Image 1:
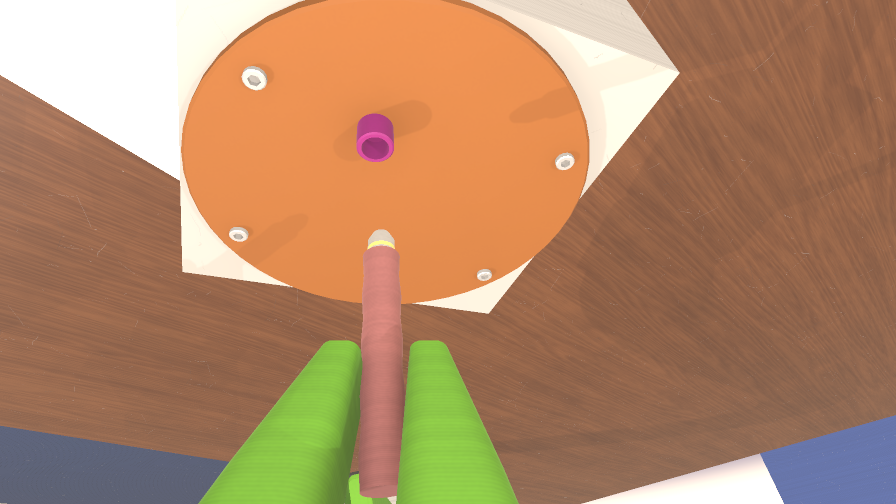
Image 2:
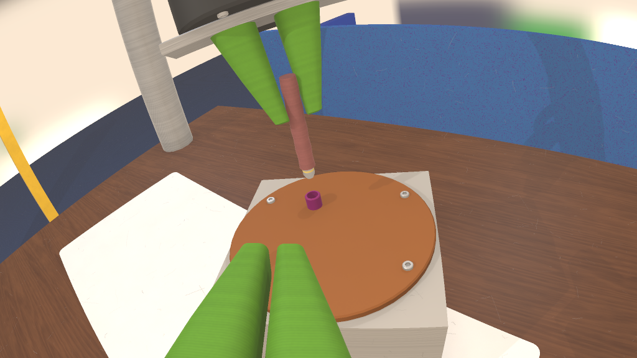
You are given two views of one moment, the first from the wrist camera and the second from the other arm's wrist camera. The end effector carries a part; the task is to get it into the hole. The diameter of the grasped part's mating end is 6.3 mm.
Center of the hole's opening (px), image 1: (375, 148)
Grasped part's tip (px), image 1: (381, 234)
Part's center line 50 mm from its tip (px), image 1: (383, 447)
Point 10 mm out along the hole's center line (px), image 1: (375, 175)
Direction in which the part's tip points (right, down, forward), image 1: [-0.09, -0.77, 0.63]
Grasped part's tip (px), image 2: (309, 176)
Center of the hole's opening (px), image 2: (312, 194)
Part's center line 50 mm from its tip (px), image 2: (290, 90)
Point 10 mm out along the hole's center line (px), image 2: (309, 181)
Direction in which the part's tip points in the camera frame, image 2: [0.17, 0.81, 0.56]
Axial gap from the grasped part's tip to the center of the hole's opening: 19.7 mm
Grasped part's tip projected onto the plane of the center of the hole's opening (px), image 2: (316, 204)
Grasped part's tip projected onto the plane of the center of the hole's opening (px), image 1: (380, 179)
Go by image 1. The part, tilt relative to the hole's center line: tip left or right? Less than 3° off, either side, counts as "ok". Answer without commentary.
ok
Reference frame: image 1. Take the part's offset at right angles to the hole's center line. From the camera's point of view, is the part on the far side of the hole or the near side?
The far side
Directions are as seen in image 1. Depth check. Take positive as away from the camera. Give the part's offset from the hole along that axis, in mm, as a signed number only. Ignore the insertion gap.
+10.3
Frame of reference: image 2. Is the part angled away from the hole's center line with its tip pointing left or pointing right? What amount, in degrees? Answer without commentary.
0°
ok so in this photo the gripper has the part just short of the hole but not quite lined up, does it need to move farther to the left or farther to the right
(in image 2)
farther to the left
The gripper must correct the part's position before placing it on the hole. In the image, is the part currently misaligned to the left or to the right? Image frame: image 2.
To the right
